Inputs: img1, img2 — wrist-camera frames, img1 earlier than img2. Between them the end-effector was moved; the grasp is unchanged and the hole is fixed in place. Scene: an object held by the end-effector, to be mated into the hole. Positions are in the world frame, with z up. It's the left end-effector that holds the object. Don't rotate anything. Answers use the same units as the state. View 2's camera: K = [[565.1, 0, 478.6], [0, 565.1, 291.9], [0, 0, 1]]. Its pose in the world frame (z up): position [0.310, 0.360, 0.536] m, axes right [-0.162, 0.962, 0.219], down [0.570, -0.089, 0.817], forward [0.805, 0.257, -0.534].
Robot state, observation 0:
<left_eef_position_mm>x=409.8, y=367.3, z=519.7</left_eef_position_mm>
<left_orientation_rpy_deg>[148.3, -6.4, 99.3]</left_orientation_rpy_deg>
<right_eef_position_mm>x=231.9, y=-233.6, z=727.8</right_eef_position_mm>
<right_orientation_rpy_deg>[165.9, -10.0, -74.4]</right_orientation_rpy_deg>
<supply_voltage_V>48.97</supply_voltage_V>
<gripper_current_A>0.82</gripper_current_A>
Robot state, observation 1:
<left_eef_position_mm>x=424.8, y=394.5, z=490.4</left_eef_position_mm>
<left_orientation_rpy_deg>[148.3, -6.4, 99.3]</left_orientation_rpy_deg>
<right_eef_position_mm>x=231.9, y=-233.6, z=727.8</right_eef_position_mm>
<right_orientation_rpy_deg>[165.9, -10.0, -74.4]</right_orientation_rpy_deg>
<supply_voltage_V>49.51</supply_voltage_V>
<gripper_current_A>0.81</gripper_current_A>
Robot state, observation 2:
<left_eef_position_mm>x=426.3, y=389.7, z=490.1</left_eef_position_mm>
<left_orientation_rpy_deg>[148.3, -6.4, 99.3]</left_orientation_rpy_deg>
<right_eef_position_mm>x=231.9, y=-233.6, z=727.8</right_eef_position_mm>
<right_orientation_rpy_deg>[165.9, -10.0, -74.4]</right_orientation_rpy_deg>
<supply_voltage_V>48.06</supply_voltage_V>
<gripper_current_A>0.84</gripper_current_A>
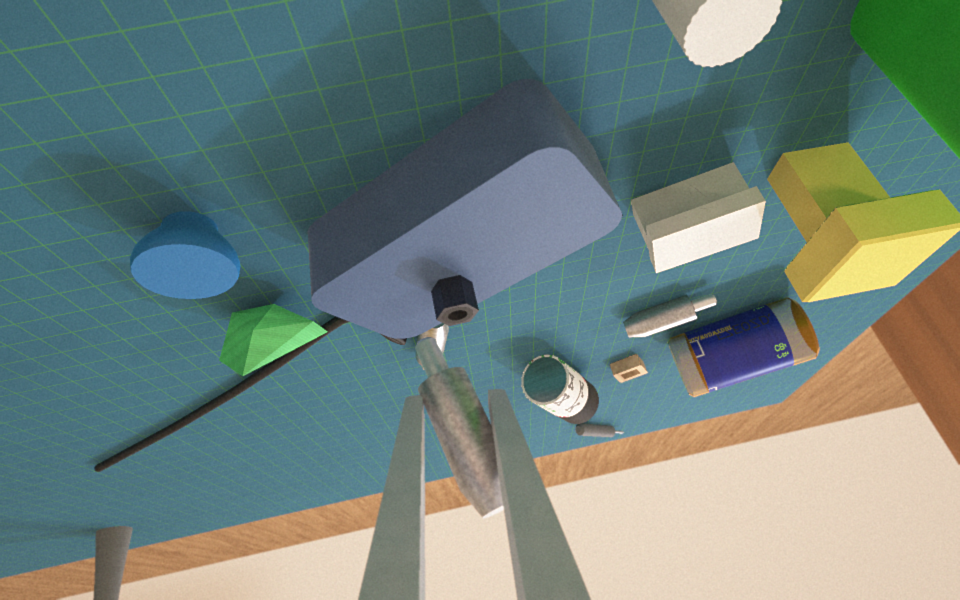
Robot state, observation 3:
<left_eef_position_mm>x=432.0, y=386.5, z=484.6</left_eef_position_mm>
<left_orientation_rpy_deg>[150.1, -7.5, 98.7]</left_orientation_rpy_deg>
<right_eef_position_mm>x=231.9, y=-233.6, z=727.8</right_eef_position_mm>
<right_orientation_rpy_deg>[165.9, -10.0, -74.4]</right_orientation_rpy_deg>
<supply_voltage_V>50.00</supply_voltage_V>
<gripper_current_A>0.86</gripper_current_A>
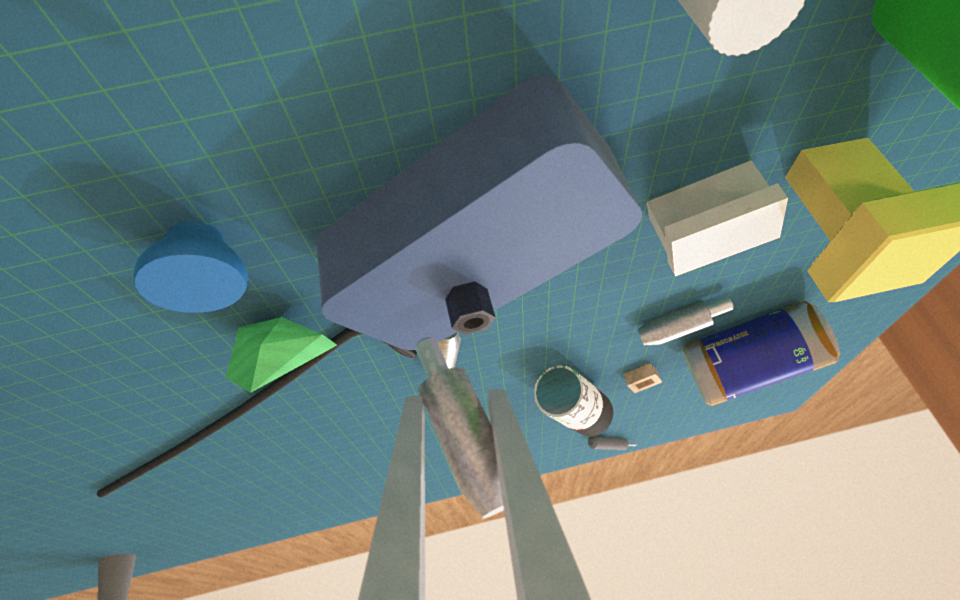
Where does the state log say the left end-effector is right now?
x=432.0, y=386.5, z=484.6

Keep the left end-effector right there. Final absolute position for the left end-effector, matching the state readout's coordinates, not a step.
x=432.0, y=386.5, z=484.6
